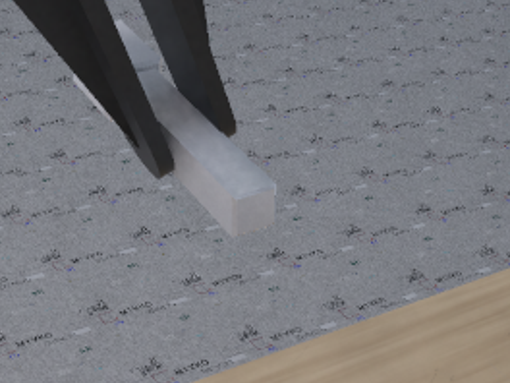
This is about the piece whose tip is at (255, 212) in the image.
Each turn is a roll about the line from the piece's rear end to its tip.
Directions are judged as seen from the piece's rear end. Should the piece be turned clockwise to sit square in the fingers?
yes

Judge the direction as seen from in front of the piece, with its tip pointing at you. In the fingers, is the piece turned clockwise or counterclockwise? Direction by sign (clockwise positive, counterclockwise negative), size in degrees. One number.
18.8

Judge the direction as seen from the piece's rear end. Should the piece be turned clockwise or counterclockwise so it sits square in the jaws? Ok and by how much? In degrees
clockwise, 18.8°
